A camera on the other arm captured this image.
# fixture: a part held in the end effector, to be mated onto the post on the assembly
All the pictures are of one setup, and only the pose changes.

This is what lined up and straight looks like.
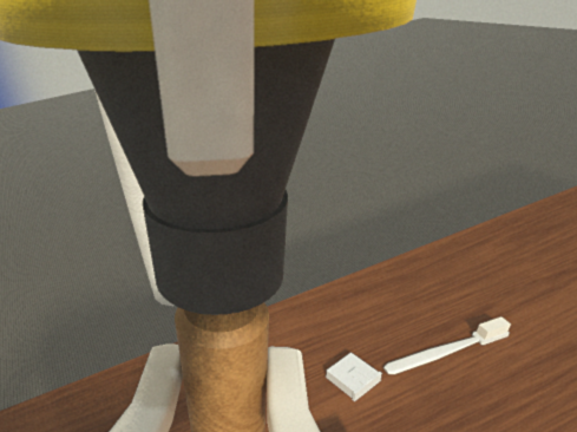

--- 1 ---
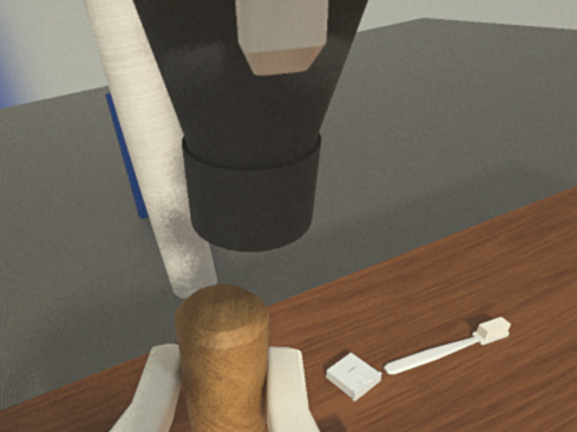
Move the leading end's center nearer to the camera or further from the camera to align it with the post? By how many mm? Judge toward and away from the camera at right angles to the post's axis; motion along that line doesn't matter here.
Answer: nearer, 9.7 mm
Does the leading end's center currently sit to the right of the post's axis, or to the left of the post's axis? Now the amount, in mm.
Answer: right, 5.9 mm
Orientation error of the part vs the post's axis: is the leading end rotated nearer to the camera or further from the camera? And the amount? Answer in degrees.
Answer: further, 5°
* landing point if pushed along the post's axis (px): (251,275)

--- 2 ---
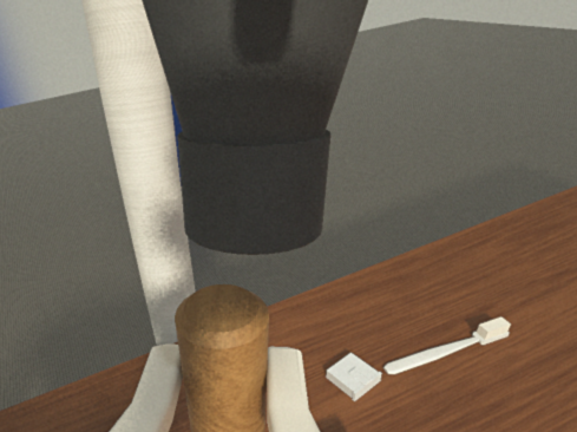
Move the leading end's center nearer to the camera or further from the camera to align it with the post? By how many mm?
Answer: nearer, 0.8 mm
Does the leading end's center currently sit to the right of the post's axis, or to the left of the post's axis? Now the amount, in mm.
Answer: right, 5.8 mm
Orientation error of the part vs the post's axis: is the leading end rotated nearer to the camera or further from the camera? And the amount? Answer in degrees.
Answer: nearer, 9°
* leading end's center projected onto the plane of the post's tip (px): (252,303)

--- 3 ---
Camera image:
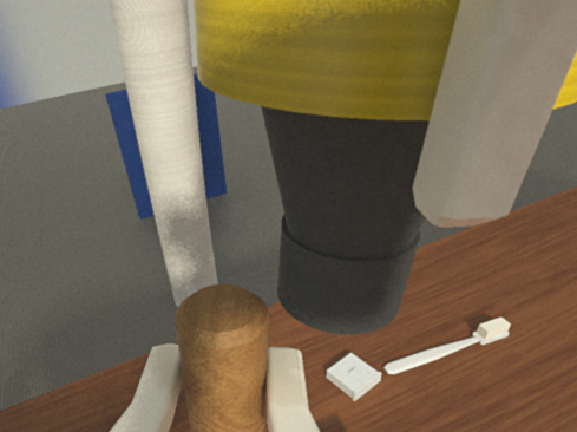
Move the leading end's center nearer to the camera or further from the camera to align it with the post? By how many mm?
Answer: nearer, 4.5 mm
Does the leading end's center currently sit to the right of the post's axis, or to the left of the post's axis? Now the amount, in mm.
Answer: right, 21.2 mm
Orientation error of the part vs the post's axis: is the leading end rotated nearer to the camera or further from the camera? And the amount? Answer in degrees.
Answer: nearer, 1°
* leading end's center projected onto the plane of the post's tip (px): (336,297)

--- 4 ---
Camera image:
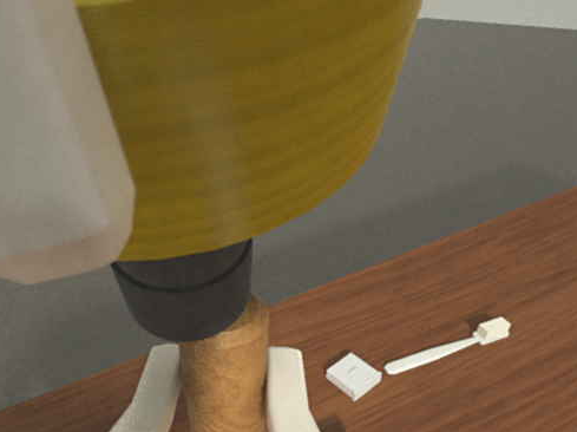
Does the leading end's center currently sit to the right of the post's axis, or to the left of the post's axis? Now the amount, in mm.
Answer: left, 5.6 mm
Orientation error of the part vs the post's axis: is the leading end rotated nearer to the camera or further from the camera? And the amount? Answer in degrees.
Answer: further, 18°
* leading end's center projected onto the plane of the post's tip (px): (190,308)

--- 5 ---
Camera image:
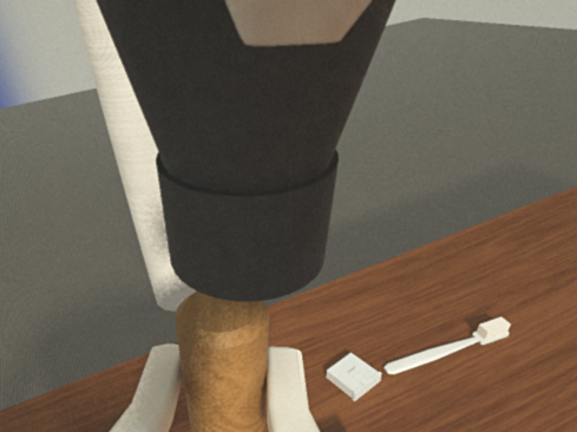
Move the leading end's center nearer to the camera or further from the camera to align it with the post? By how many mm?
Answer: further, 8.2 mm
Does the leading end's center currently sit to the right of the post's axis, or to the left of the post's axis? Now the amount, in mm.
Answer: right, 4.4 mm
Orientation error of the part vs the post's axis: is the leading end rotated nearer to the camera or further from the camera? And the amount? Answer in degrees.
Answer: further, 2°
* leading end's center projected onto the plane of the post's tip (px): (247,336)

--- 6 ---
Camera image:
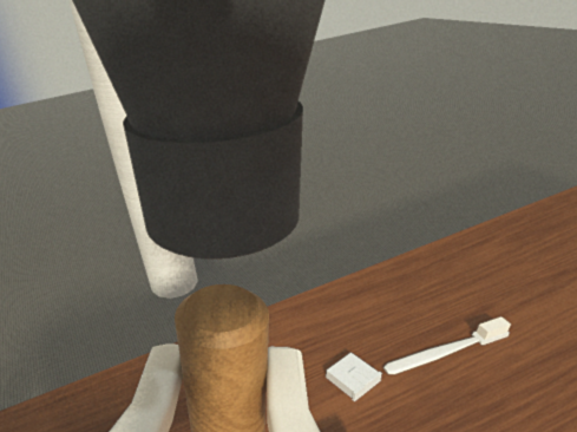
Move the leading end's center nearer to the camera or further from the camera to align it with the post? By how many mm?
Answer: further, 4.9 mm
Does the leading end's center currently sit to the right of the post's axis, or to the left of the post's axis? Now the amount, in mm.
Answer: right, 0.9 mm
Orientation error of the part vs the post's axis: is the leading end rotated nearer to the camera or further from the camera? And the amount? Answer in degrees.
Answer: 0°
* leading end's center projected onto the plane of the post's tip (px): (227,324)

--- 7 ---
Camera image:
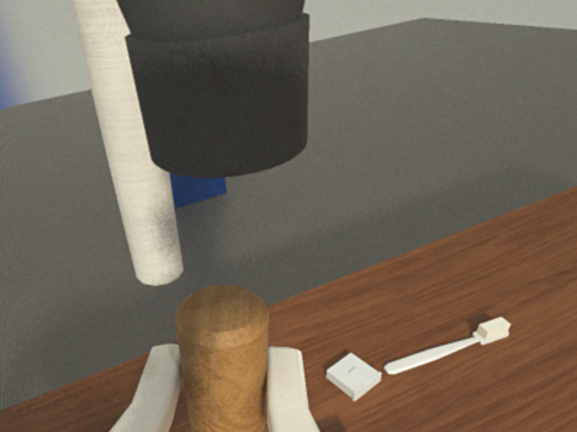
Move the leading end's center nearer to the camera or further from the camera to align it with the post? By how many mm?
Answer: 0.0 mm
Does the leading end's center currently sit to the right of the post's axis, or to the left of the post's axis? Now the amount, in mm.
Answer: right, 2.3 mm
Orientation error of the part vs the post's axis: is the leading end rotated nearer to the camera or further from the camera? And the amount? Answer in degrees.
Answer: 0°
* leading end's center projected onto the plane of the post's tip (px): (233,305)
